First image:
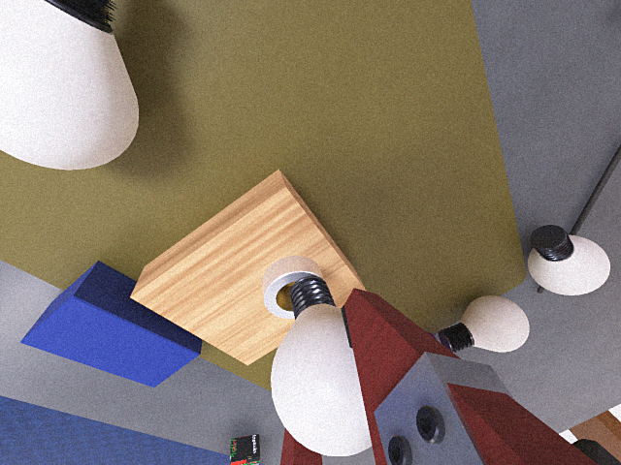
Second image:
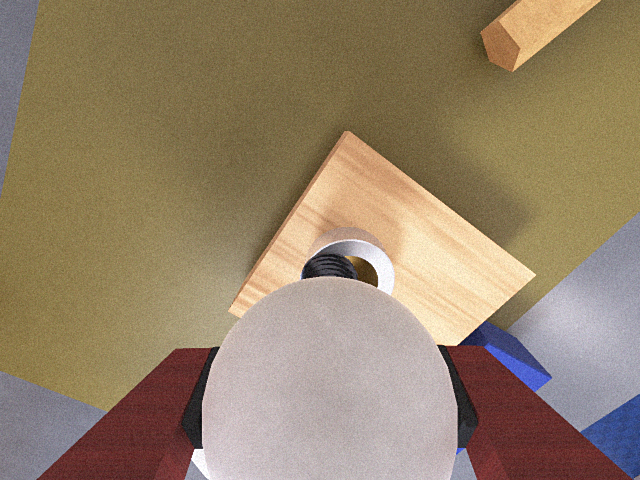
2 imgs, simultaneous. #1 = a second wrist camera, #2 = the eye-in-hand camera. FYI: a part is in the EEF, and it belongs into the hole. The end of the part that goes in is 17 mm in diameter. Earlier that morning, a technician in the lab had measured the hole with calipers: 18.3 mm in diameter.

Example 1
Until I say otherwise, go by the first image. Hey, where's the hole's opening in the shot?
(296, 296)
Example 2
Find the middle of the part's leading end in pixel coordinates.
(308, 289)
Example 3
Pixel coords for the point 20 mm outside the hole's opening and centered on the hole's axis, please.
(305, 333)
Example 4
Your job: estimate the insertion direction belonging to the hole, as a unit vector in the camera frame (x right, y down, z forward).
[-0.22, -0.53, 0.82]
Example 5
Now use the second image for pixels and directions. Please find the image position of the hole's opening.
(348, 282)
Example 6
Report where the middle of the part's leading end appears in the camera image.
(328, 276)
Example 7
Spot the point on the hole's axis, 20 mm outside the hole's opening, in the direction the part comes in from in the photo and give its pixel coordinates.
(355, 325)
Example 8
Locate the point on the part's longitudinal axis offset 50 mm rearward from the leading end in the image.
(328, 464)
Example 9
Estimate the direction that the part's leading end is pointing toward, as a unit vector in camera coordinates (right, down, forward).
[0.02, -0.40, 0.92]
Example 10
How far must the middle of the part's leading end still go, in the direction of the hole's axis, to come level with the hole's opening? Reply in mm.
1.6 mm
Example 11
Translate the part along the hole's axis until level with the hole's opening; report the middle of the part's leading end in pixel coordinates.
(328, 273)
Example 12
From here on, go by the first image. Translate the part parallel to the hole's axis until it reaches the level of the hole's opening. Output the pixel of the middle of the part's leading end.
(307, 287)
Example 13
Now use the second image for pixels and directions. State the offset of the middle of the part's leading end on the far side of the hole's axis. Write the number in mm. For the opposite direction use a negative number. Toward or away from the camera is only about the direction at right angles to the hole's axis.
-3.7
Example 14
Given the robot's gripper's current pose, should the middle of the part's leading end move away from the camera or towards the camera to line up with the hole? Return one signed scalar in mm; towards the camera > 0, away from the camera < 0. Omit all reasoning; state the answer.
-3.7
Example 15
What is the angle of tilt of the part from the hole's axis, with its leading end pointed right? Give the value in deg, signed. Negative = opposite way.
0.8
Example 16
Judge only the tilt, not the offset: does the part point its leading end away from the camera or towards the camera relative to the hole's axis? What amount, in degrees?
towards, 0.5 deg
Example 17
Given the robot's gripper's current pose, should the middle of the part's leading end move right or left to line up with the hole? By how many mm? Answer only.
right, 5.8 mm
